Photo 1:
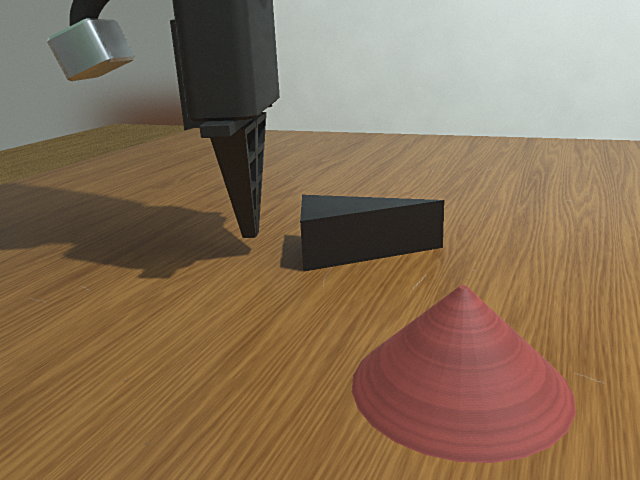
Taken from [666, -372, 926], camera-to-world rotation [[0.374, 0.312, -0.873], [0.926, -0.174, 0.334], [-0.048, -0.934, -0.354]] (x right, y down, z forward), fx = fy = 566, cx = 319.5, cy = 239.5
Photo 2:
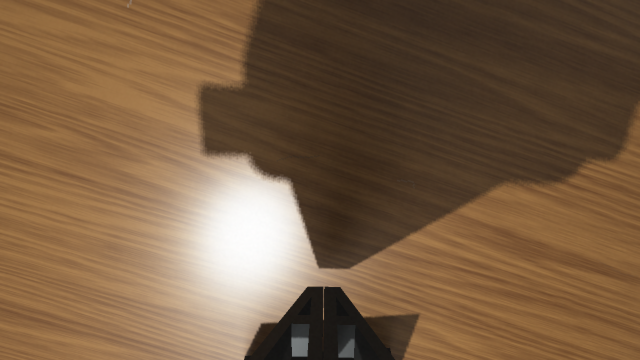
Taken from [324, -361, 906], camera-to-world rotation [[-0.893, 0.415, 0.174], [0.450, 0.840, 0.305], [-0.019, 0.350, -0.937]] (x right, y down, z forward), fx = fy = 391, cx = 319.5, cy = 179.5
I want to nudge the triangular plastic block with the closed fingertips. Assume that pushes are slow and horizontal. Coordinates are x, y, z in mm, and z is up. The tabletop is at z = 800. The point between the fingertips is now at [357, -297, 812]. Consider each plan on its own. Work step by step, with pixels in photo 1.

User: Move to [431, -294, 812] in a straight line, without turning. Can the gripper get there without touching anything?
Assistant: Path of the gripper's tip: [250, 235] to [298, 280]
Height above the table: 12 mm to 12 mm
Nothing is in the way.
Answer: Yes

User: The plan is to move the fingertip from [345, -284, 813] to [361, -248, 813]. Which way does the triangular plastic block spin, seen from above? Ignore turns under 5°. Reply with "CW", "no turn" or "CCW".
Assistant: Center of mass: [349, 228]
Path: [266, 223] to [329, 221]
Looking along the push, its line passes 19 mm left of the center of mass.
Pushing on the left turns it clockwise.
Answer: CW

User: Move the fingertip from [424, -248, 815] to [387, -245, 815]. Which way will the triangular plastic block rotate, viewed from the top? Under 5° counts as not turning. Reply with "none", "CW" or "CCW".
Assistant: Center of mass: [349, 228]
Path: [378, 252] to [352, 230]
The line of the push goes through the center of mass.
That leaves almost no lever to turn it.
Answer: none

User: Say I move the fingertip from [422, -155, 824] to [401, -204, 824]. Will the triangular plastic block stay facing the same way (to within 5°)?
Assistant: Center of mass: [349, 228]
Path: [522, 207] to [427, 211]
The line of the push goes through the center of mass.
That leaves almost no lever to turn it.
Answer: Yes
